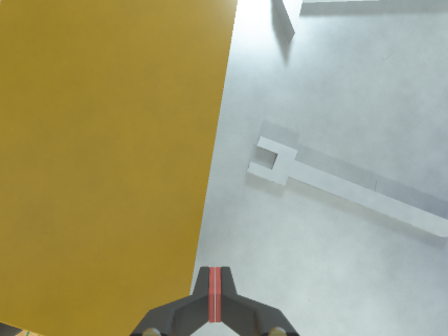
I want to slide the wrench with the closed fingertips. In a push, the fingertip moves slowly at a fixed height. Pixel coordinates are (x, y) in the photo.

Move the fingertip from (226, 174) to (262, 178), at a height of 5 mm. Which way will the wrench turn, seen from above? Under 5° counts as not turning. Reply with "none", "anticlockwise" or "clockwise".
none
